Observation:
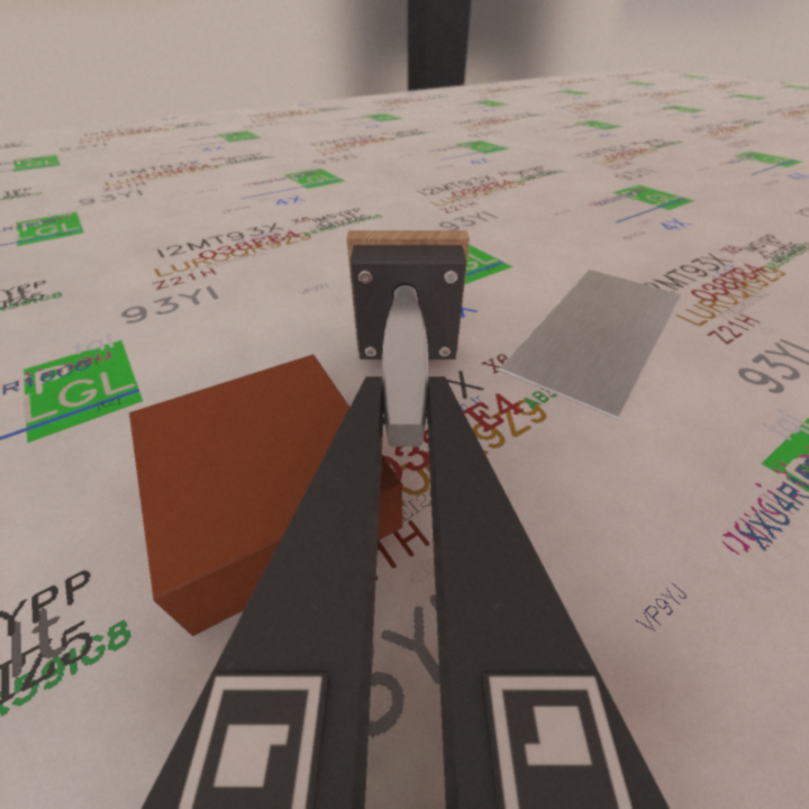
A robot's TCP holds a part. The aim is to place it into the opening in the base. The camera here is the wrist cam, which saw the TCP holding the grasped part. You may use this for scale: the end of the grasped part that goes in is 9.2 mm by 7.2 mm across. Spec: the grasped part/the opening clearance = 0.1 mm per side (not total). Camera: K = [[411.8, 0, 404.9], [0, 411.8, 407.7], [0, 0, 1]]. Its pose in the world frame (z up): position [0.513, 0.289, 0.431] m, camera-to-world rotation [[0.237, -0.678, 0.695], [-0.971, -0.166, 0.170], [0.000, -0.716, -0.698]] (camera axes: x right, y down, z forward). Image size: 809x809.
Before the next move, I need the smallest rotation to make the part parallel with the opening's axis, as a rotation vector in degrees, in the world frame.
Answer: [0, 0, 0]
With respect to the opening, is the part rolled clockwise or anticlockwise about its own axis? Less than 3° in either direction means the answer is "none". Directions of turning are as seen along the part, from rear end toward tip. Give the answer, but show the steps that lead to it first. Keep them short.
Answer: Across its tip, its midline runs from (394, 295) to (416, 295)
Matched to the opening, that would run from (394, 295) to (416, 295)
So it's rolled about 0°
=> none
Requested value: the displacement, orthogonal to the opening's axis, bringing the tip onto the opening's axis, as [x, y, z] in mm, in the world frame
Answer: [0.0, 0.0, 0.0]
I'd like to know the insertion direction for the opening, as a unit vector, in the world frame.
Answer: [0.97, 0.24, 0.00]
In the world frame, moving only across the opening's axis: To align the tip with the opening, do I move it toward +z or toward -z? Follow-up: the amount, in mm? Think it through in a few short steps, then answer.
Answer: Move to the right ≈ 0.0 mm, along [0.24, -0.97, 0.00]
Move further from the camera ≈ 0.0 mm, along [0.00, 0.00, -1.00]
z: 0.0 × 0.0 + 0.0 × -1.0 = 0.0 mm
=> 0.0 mm
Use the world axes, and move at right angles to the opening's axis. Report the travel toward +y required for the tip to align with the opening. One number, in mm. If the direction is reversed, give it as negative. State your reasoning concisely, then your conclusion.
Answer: Move to the right ≈ 0.0 mm, along [0.24, -0.97, 0.00]
Move further from the camera ≈ 0.0 mm, along [0.00, 0.00, -1.00]
y: 0.0 × -0.97 + 0.0 × 0.0 = 0.0 mm
=> 0.0
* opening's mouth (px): (405, 295)
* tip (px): (405, 295)
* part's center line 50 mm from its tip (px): (405, 377)
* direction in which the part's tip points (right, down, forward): [0.00, -0.70, 0.72]
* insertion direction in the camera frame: [0.00, -0.70, 0.72]
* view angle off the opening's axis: 29°
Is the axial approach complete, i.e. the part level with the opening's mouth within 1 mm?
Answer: yes
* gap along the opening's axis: 0.2 mm
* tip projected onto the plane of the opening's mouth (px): (405, 295)
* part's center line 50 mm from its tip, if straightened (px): (405, 377)
